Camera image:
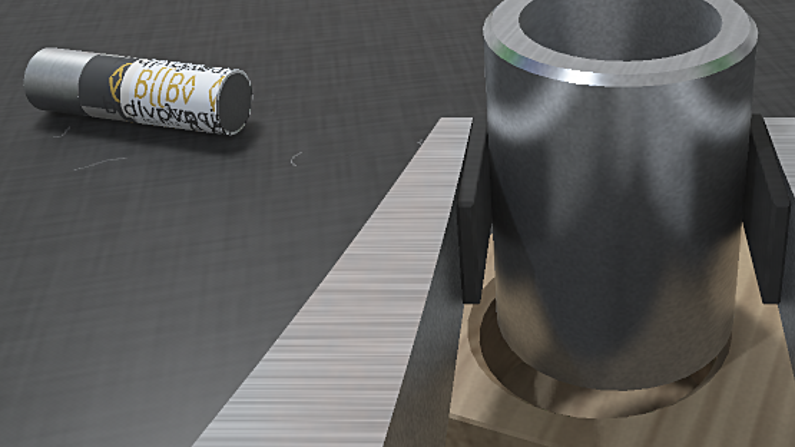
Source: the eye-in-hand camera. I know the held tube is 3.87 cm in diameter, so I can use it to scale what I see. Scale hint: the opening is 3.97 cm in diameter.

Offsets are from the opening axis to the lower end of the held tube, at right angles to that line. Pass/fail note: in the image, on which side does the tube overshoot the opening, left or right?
Right

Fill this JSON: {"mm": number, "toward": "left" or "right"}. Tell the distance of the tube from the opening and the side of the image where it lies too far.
{"mm": 2.5, "toward": "right"}
